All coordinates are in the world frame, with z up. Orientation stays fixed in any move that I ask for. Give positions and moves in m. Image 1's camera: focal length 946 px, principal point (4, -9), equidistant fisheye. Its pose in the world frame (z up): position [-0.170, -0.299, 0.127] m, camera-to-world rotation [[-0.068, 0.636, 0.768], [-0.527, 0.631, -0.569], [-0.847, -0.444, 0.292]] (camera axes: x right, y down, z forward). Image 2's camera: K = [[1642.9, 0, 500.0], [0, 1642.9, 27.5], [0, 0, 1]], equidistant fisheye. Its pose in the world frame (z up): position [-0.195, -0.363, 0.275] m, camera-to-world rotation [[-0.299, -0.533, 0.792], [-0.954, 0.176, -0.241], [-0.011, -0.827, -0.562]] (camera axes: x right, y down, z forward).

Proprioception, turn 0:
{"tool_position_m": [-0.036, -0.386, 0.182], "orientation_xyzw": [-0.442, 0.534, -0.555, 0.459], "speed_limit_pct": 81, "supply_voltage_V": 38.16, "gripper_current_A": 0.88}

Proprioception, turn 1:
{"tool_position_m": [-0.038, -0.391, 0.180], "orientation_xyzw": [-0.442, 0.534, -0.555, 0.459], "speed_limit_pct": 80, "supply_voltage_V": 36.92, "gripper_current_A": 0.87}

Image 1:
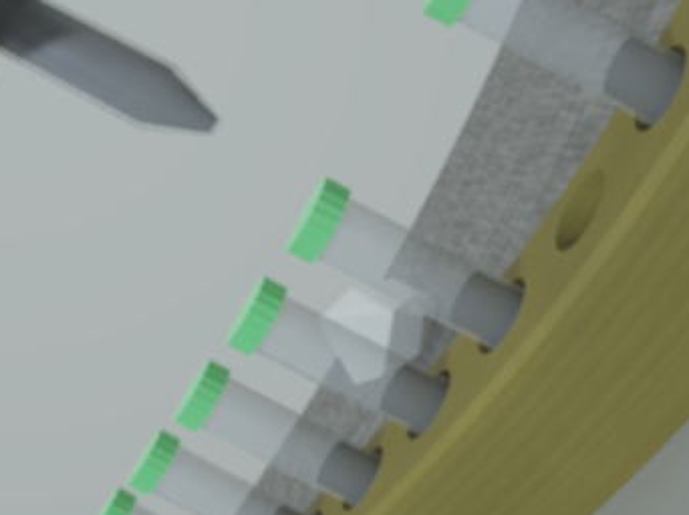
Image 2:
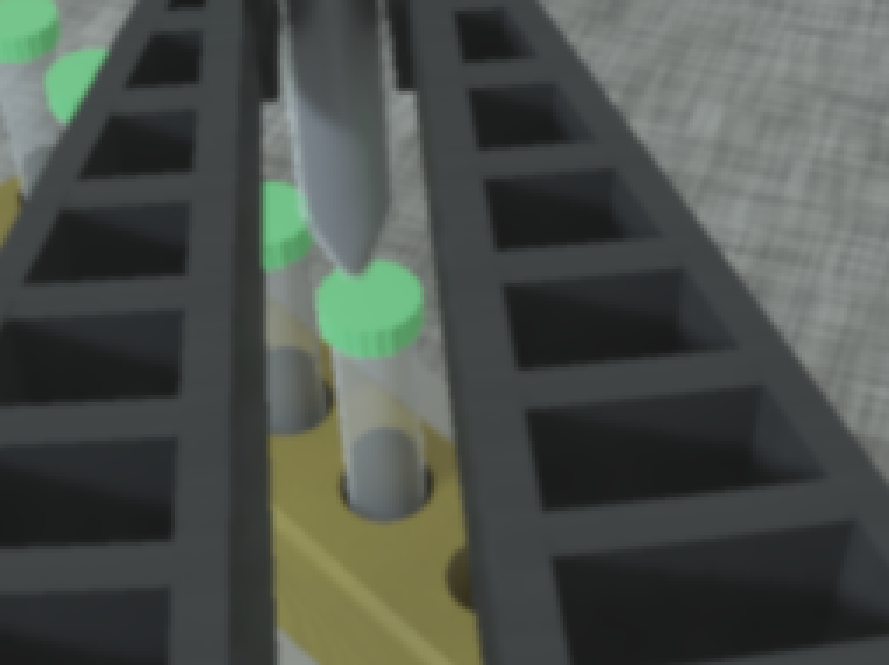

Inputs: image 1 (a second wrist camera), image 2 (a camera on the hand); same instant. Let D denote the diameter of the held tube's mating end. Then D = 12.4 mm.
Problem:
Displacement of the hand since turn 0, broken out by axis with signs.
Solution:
[-0.002, -0.005, -0.002]
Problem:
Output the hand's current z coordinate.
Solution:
0.180 m
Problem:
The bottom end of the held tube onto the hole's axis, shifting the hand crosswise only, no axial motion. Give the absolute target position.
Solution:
[-0.043, -0.407, 0.180]
